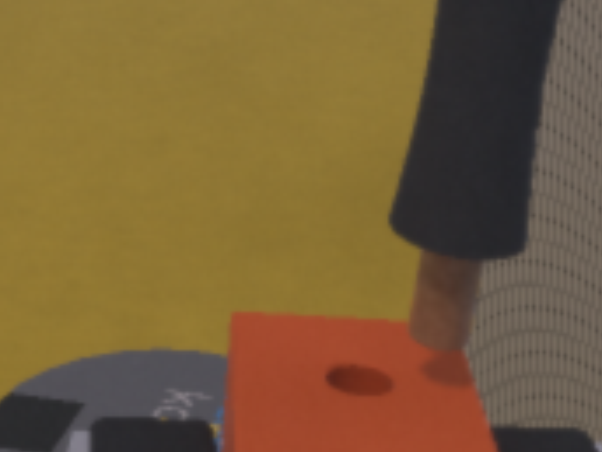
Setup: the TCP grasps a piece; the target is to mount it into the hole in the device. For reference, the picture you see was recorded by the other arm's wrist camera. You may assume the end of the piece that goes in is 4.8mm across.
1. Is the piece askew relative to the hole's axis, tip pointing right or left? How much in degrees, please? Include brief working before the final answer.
Tip at (438, 336)
20 mm back along its center line: (482, 93)
If it were straight, that would be at (466, 89)
The difference has a component of 15.7 px right
At about 13.99 px/mm, that's 15.7 / 13.99 = 1.1 mm
Its back end leans asin(1.1 / 20) = 3° that way, so its tip points left
Answer: Left, 3°
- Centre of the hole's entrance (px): (360, 378)
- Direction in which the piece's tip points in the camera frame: [-0.09, 0.93, 0.35]
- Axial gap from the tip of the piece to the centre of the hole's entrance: 4.1 mm
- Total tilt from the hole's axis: 3°
